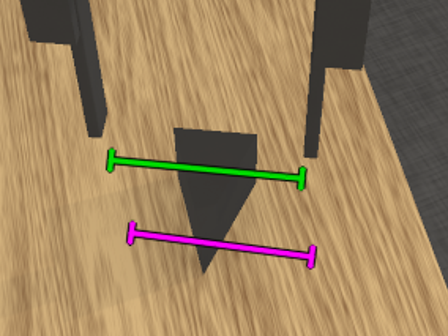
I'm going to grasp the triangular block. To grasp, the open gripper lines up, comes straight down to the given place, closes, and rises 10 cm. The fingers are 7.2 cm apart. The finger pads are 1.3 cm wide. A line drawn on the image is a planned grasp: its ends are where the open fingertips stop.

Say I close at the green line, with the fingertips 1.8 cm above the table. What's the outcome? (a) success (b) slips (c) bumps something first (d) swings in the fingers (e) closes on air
a
